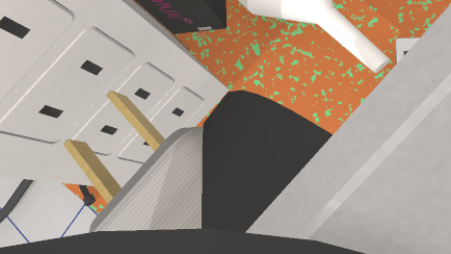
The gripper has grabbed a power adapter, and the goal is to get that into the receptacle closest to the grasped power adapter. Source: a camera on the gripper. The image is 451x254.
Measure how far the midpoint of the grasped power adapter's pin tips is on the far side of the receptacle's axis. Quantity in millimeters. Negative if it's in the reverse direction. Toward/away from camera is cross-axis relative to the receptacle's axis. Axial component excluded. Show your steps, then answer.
Leading end at [94, 118], receptacle at [71, 89]
Gap along the axis ≈ 10.0 mm
Pushed straight in, it lands at [67, 85]
Its miss has a component of 5.4 px to the near side
Scale that way ≈ 2.52 px/mm
Offset = 5.4 / 2.52 = 2.1 mm
=> -2.1
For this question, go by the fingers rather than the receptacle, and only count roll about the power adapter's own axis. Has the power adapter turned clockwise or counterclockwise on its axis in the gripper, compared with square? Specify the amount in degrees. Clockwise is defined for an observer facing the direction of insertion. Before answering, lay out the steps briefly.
Across its leading end, its midline runs from [71, 145] to [118, 92]
Square in the fingers, that would run from [78, 144] to [112, 91]
So it's rolled about 17° clockwise
=> clockwise, 17 deg
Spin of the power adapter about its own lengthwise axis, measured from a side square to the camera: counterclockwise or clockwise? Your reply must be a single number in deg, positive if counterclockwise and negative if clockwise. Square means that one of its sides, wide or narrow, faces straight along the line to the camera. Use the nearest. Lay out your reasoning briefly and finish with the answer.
Across its leading end, its midline runs from [71, 145] to [118, 92]
Square to the camera, that would run from [66, 142] to [122, 95]
So it's rolled about 18° counterclockwise
=> 18
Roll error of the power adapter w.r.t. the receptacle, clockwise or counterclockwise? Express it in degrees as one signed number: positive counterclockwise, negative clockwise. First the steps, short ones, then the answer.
Across its leading end, its midline runs from [71, 145] to [118, 92]
Matched to the receptacle, that would run from [70, 144] to [119, 92]
So it's rolled about 2° counterclockwise
=> 2
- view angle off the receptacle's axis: 58 deg
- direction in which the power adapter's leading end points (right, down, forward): [-0.64, -0.59, 0.49]
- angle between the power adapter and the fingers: 48 deg
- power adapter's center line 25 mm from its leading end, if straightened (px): [175, 216]
